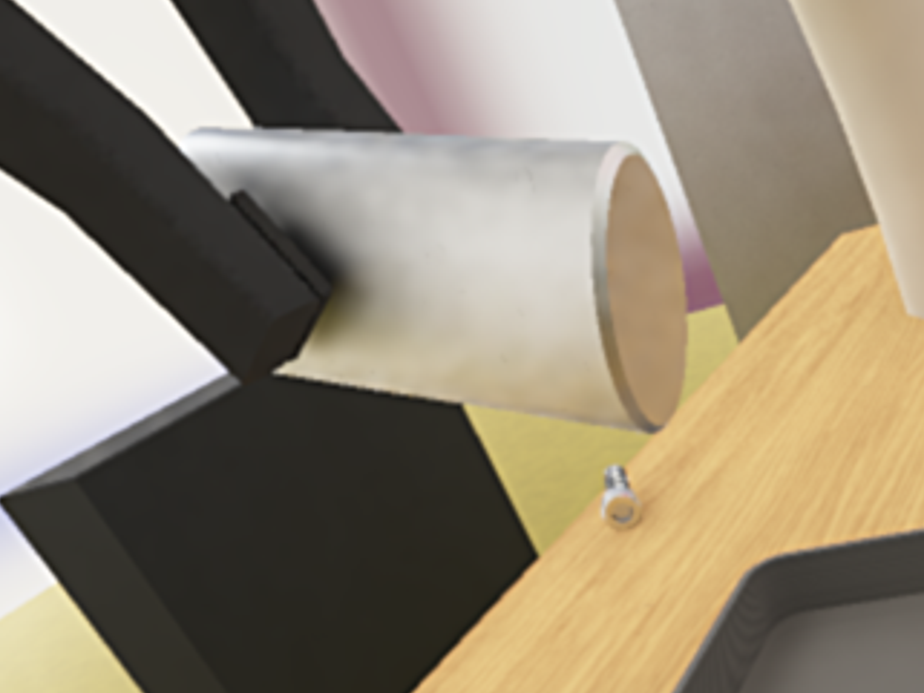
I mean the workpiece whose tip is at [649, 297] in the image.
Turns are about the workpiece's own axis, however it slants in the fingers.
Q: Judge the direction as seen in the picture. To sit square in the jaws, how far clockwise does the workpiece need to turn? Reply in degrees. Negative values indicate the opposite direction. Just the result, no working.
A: -6
